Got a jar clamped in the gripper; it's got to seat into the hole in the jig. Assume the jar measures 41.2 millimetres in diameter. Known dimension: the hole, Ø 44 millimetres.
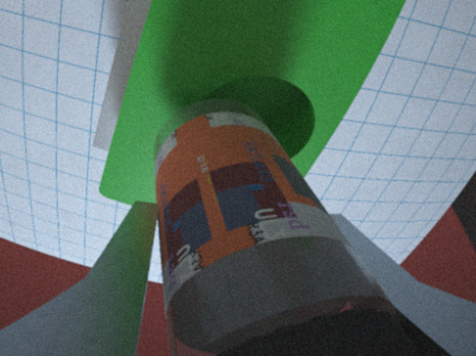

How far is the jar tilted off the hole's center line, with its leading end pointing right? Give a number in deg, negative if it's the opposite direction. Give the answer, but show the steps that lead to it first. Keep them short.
Leading end at (211, 149)
50 mm back along its center line: (246, 245)
If it were straight, that would be at (205, 271)
The difference has a component of 41.9 px right
At about 4.05 px/mm, that's 41.9 / 4.05 = 10.3 mm
Its tail end leans asin(10.3 / 50) = 12° that way, so its leading end points left
=> -12
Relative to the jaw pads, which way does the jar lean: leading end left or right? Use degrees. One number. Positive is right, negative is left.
-8
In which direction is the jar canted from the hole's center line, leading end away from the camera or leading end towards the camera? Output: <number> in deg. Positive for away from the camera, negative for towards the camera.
11
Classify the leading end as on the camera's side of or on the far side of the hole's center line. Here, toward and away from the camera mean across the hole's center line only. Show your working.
Leading end at (211, 149), hole at (255, 127)
Gap along the axis ≈ 6.9 mm
Pushed straight in, it lands at (212, 137)
Its miss has a component of 8.2 px away from the camera
Scale that way ≈ 2.1 px/mm
Offset = 8.2 / 2.1 = 3.9 mm
=> Far side
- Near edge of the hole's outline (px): (255, 75)
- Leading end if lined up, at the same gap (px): (256, 139)
